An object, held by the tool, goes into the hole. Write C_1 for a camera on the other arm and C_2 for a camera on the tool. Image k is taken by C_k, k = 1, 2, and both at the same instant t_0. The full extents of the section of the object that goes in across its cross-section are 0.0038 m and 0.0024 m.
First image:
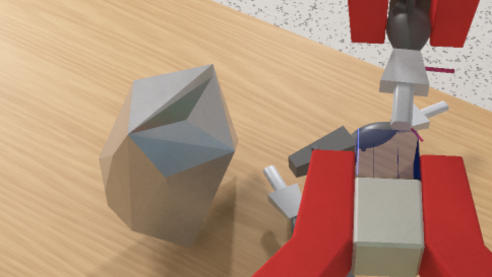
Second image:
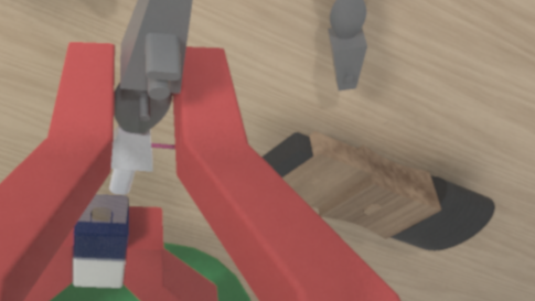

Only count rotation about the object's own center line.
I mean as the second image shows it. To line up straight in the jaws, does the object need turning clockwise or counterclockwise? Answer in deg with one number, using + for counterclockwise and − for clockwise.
0
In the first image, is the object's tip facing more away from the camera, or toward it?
toward
